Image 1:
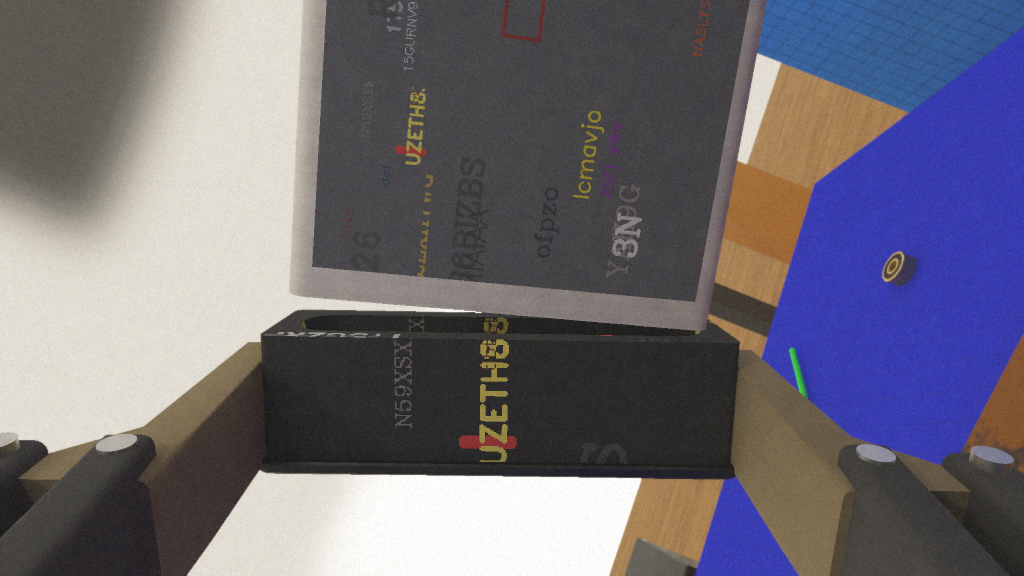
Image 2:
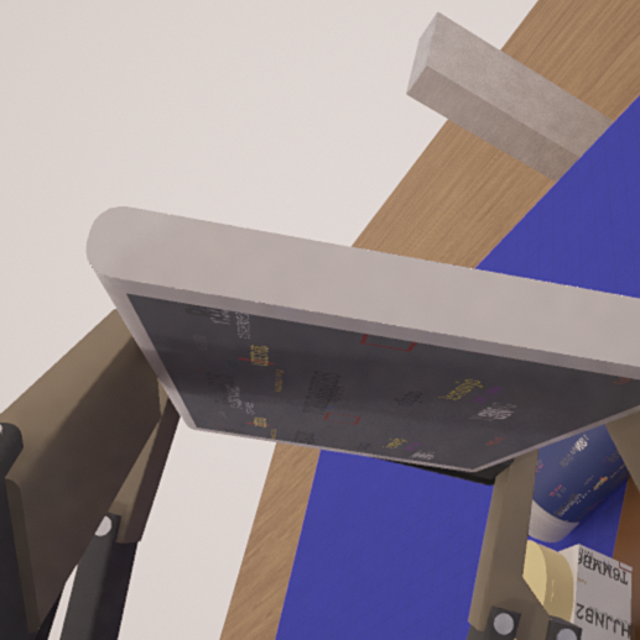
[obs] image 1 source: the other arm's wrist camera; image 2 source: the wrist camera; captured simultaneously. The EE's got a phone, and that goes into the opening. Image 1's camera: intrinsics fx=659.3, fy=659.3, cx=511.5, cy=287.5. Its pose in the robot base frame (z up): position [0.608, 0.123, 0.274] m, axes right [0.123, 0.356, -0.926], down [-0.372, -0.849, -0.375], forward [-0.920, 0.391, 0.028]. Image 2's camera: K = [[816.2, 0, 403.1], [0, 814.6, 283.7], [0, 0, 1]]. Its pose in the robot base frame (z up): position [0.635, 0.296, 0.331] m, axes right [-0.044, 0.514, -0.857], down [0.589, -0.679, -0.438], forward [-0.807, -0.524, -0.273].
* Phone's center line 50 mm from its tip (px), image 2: (363, 396)

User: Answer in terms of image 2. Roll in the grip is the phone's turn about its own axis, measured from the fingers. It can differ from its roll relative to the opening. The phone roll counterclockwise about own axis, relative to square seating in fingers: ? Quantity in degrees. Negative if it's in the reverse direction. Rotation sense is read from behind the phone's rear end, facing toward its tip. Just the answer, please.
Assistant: -7
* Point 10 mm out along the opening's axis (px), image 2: (352, 369)

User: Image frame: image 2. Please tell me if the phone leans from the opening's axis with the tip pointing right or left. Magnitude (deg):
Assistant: Left, 5°

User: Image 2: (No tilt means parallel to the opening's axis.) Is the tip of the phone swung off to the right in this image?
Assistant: No.
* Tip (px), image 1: (505, 308)
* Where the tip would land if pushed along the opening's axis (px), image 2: (338, 439)
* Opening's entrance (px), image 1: (501, 324)

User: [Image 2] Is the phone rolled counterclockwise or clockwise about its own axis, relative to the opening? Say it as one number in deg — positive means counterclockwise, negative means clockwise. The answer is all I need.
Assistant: 6

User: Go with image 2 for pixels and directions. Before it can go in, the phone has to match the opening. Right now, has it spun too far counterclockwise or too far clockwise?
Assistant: counterclockwise
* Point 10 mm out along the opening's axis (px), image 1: (502, 274)

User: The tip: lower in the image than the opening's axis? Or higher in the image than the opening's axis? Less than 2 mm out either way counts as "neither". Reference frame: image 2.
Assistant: Lower

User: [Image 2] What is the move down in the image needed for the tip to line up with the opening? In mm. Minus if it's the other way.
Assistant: -14.9
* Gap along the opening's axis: 6.4 mm
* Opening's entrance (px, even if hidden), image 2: (351, 380)

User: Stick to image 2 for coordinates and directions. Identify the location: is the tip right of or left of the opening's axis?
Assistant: Left

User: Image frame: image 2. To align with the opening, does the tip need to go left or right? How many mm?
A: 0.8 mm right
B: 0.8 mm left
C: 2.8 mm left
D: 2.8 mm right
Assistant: D
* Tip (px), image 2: (338, 434)
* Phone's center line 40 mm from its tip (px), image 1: (534, 64)
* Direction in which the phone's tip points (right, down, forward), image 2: [-0.16, 0.31, 0.94]
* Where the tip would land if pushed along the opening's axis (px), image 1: (504, 345)

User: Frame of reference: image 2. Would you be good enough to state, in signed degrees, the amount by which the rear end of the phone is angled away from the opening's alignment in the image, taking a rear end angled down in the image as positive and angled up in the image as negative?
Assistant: +4°

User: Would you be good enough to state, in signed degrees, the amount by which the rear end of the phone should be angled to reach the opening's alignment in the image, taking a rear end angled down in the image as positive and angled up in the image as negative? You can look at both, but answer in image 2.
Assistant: -4°
